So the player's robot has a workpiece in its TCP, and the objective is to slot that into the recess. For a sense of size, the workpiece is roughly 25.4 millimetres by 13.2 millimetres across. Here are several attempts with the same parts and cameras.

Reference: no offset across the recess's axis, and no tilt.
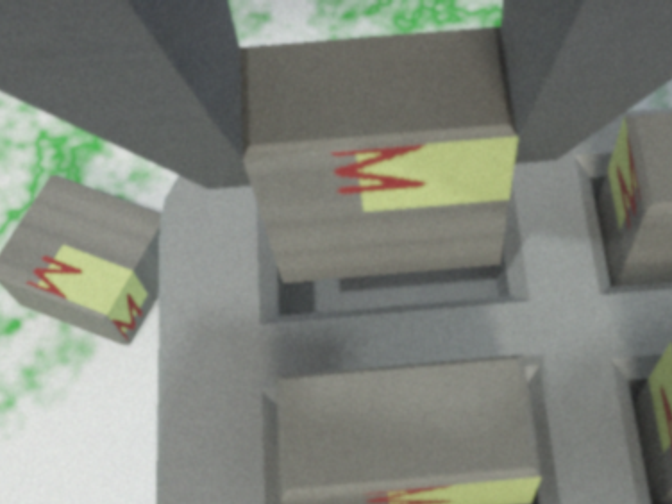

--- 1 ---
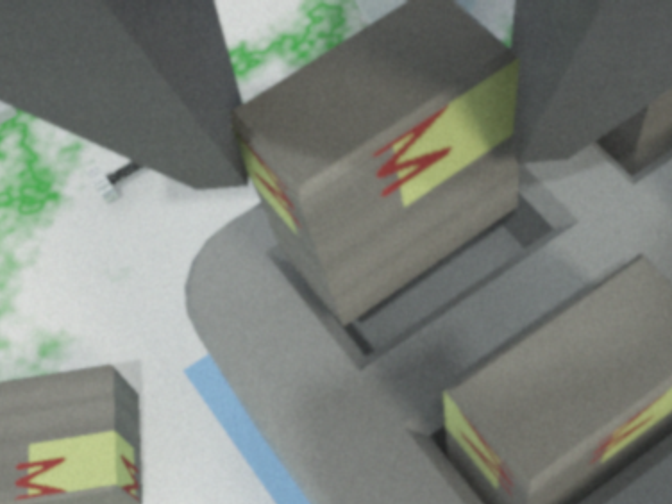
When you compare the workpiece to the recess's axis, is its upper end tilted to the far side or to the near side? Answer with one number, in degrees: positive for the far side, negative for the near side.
1.6

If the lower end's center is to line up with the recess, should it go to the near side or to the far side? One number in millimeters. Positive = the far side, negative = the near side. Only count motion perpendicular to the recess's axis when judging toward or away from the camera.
-0.5

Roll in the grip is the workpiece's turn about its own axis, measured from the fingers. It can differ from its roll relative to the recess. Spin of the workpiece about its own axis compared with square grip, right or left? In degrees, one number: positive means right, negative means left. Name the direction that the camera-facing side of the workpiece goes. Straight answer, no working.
31.6

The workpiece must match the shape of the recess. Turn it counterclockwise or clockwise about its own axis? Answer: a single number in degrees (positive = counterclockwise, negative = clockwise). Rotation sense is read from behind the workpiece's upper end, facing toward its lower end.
-0.6

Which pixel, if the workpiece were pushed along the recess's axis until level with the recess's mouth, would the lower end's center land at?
(400, 235)

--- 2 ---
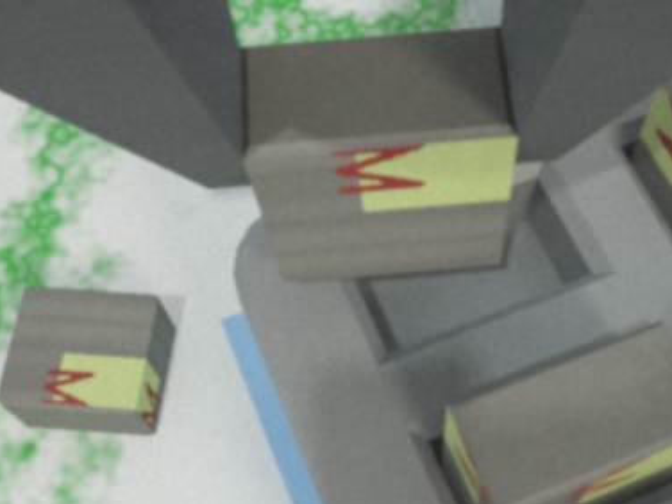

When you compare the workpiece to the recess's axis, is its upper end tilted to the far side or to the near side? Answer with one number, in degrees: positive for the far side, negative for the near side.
-0.1

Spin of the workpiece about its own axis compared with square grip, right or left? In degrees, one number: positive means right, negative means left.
0.0

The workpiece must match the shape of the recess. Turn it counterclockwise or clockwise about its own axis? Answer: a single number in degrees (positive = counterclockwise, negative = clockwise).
18.2

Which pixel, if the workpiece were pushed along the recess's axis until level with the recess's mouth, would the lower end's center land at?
(389, 252)

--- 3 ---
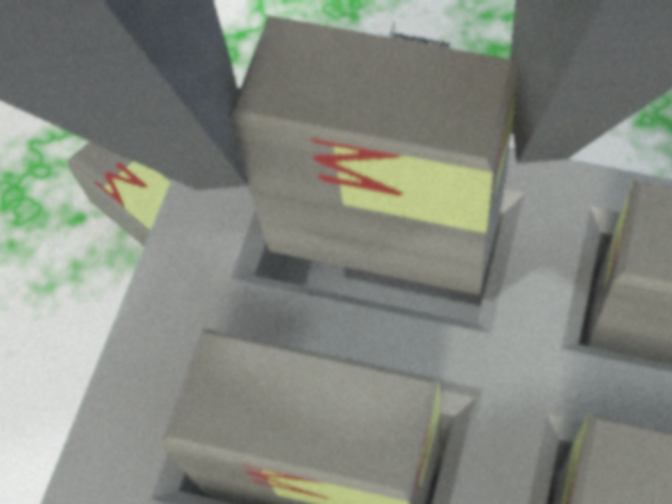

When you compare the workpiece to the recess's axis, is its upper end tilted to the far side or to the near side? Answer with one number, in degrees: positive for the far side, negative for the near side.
0.0

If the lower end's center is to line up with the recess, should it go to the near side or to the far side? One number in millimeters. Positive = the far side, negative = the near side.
0.9

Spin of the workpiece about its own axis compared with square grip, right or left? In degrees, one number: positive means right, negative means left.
-18.8

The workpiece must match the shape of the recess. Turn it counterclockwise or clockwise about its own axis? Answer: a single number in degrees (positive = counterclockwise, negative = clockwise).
0.0

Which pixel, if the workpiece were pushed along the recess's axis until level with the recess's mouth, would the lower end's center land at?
(388, 240)

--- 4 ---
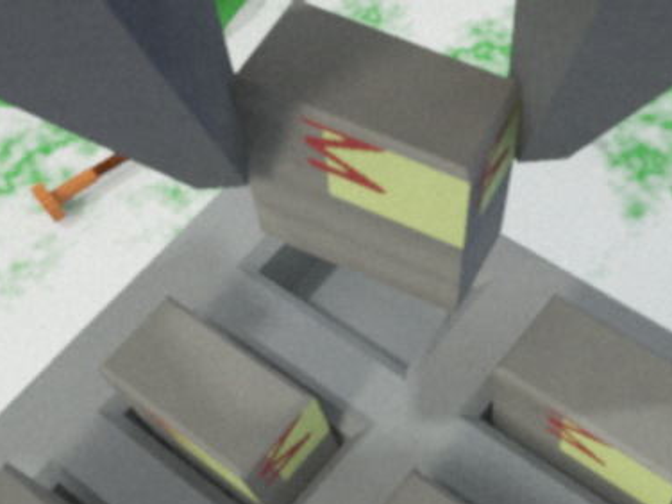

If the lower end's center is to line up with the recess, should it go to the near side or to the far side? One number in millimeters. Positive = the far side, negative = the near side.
8.6

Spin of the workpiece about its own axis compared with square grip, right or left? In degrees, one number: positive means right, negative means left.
-31.1

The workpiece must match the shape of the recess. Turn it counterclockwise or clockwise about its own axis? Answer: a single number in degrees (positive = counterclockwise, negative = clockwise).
-12.0

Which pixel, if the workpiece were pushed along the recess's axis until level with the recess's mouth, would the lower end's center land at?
(400, 315)

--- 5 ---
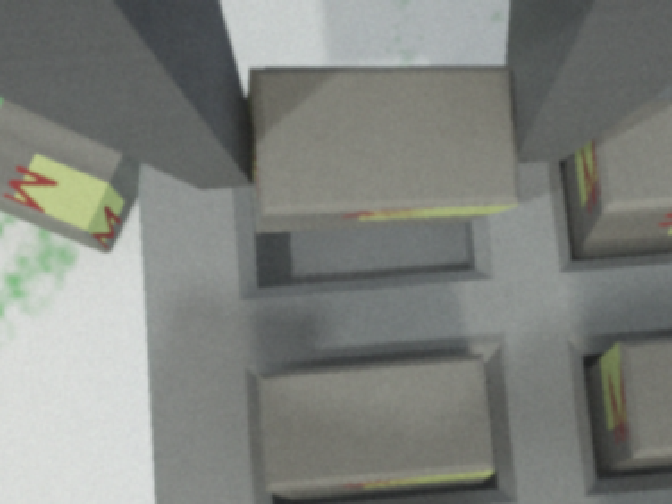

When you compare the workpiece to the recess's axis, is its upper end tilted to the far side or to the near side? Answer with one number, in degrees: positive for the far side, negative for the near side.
-17.3

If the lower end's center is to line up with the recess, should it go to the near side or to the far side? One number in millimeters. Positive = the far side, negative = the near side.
-2.8

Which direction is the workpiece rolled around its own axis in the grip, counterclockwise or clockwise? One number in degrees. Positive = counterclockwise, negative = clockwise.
-1.5

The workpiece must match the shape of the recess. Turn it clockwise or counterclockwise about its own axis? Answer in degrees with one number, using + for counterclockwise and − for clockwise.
0.0

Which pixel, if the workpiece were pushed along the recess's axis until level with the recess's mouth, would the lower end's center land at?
(359, 192)

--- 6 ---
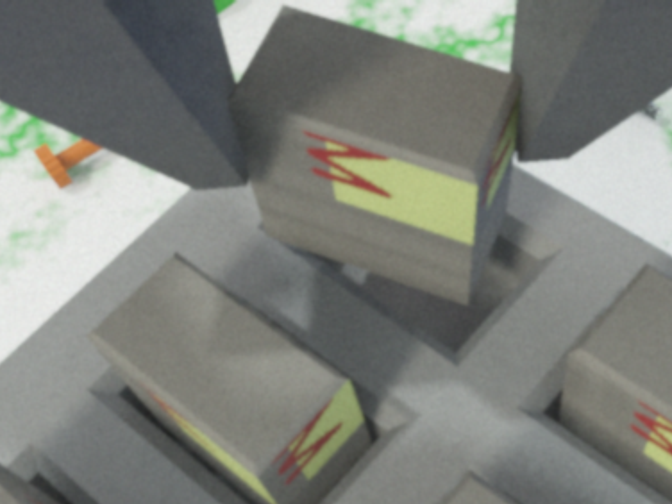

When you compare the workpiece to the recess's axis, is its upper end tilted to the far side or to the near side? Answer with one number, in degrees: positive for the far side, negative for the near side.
-4.5

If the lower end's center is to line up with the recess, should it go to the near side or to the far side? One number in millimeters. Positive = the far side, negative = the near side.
-0.6

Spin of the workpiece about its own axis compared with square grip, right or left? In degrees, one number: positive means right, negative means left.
-26.7

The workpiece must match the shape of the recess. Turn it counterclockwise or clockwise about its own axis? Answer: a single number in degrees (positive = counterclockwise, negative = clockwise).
-18.3

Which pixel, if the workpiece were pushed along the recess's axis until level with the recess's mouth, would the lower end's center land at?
(389, 236)

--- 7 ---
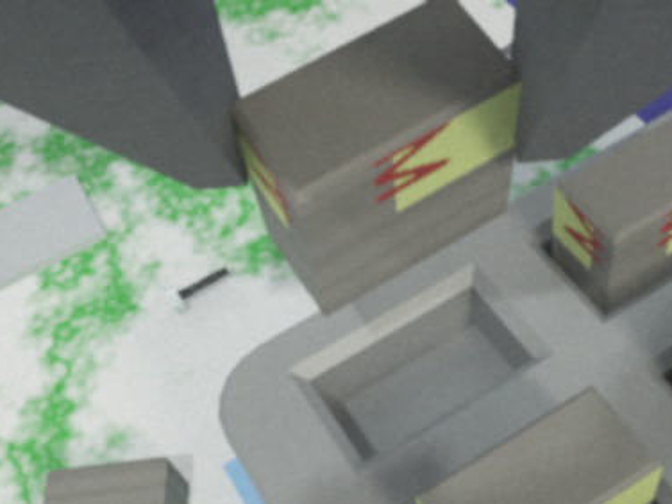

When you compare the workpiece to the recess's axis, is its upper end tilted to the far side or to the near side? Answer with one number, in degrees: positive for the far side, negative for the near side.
-9.9

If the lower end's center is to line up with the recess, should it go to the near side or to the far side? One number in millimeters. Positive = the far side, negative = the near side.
-4.8

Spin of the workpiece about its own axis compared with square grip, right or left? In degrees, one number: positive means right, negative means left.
28.0

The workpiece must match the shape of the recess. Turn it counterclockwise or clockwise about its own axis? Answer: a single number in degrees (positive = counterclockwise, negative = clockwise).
-0.5

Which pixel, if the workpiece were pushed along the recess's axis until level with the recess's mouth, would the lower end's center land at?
(411, 335)
